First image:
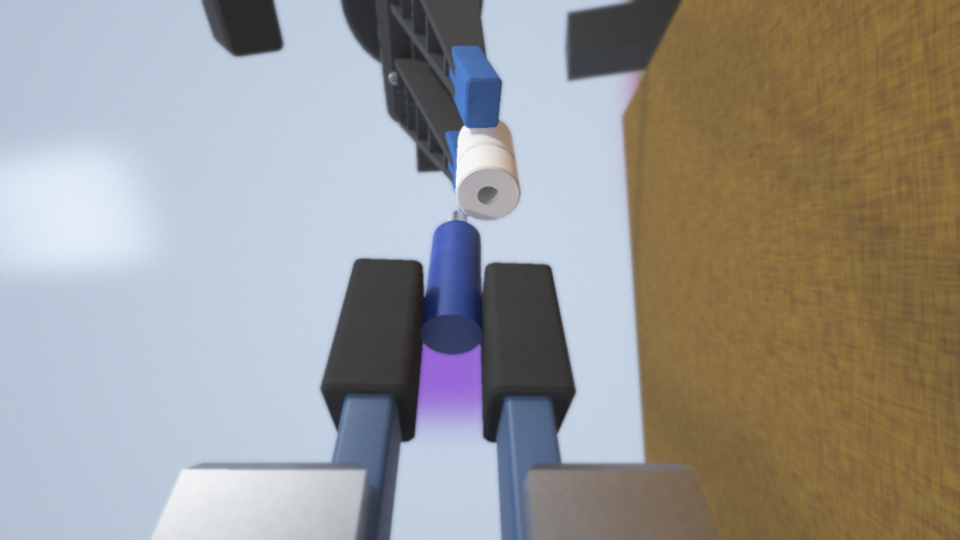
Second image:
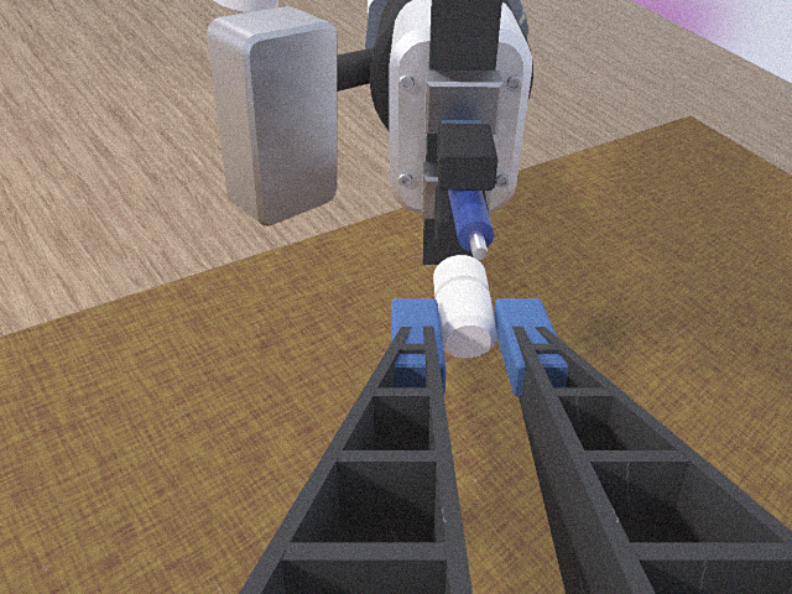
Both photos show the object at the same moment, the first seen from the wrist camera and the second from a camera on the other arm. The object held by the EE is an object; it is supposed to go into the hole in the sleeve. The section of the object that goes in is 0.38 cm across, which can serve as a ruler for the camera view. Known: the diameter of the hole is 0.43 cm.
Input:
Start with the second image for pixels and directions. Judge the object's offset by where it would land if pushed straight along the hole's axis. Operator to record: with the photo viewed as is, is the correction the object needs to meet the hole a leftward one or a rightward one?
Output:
Leftward
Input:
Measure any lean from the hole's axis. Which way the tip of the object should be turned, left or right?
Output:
It should be turned to the left.
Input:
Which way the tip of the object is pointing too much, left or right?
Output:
It points too much to the right.
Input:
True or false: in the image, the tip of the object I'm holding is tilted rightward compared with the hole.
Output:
True
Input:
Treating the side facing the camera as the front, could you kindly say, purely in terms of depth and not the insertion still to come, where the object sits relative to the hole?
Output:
In front of it
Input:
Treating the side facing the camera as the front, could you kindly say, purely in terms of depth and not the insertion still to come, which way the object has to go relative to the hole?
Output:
Toward the back
